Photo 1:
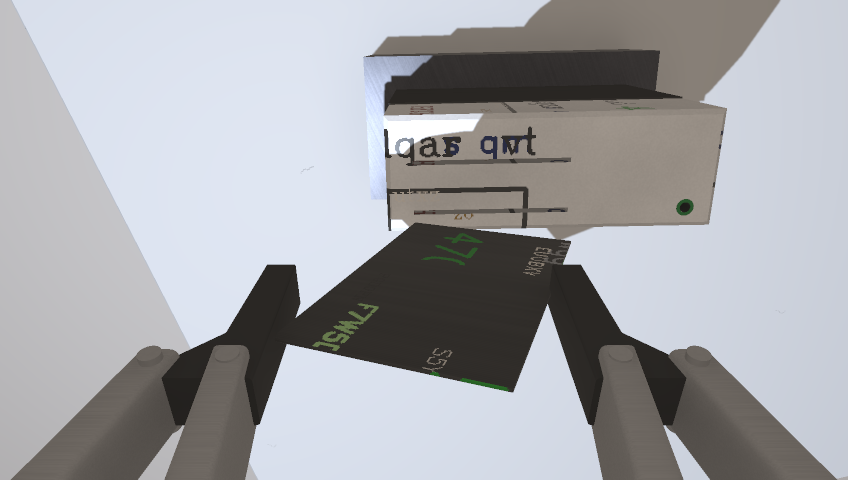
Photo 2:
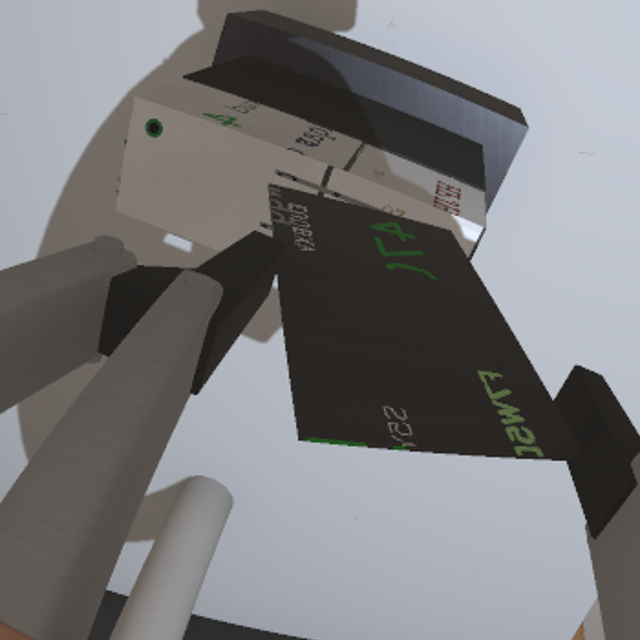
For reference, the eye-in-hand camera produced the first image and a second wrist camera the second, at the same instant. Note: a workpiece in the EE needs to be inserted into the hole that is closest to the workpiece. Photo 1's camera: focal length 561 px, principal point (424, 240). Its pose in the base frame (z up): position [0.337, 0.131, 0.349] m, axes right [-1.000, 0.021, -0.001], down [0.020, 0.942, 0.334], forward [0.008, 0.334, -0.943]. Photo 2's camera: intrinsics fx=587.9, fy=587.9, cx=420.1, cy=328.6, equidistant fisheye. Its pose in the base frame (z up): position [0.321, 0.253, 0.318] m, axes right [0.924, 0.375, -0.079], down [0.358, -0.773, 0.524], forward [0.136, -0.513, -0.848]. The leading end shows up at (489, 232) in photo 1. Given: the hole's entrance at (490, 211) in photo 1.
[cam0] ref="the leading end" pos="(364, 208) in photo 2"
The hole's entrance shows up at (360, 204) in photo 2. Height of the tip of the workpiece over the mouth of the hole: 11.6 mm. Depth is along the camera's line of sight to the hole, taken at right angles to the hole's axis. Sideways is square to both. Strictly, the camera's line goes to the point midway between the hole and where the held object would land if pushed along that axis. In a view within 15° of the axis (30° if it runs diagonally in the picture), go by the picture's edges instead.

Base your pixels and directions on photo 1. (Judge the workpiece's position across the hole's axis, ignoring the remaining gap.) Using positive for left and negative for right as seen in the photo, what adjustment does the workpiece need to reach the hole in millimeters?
-2.9 mm
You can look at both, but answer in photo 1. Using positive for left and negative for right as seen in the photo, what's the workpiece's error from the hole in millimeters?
+2.9 mm
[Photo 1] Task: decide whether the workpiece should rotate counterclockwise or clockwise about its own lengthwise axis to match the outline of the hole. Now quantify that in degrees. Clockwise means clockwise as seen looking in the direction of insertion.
1° counterclockwise
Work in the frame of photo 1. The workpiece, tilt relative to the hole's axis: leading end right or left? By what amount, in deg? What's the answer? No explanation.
20° right
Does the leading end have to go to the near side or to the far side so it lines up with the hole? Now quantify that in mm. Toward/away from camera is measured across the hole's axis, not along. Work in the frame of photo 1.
3.2 mm to the near side
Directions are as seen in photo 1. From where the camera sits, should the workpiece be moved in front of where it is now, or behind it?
in front
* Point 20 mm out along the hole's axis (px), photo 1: (497, 228)
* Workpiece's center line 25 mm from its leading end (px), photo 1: (468, 258)
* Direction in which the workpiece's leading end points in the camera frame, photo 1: [0.36, -0.32, 0.88]
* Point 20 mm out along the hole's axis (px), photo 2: (348, 229)
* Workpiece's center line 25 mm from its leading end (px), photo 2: (382, 255)
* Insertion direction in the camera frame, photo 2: [0.08, -0.52, 0.85]
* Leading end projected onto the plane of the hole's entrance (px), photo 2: (370, 194)
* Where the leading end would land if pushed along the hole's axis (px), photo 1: (486, 221)
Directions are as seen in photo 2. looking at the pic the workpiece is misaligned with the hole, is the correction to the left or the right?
to the left
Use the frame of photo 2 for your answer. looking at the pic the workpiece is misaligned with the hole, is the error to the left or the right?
to the right
